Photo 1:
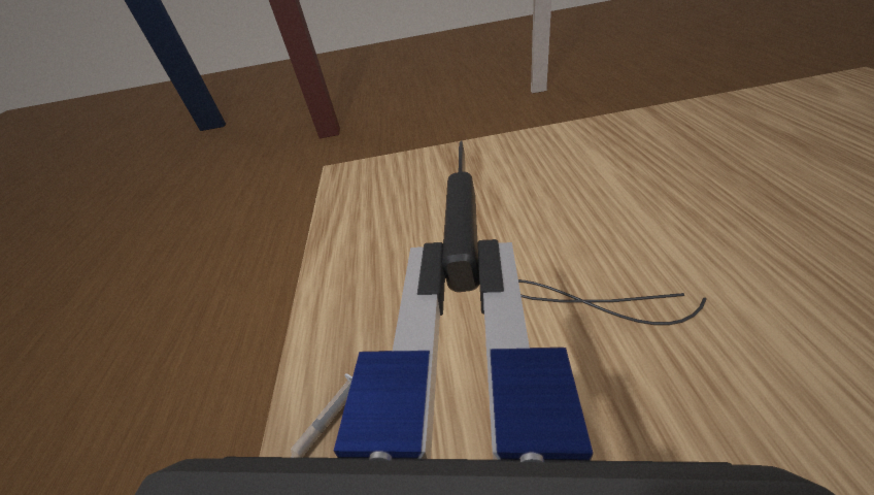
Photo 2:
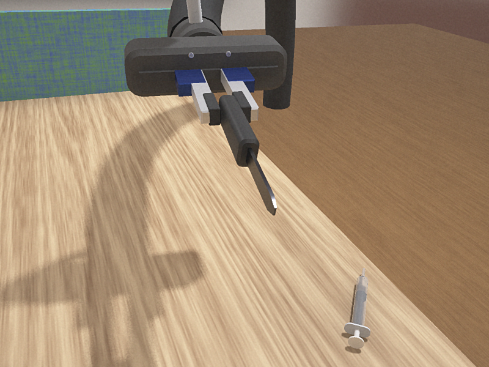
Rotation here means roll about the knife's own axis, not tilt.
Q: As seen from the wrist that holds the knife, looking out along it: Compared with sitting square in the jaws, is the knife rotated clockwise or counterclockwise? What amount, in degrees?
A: Counterclockwise, 6°
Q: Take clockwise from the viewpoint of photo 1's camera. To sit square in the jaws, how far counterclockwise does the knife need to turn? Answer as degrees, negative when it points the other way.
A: -6
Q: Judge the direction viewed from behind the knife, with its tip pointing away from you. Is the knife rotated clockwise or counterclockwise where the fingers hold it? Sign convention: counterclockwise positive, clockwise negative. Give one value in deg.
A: 6
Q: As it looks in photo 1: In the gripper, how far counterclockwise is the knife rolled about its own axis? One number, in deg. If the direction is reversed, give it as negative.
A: 6
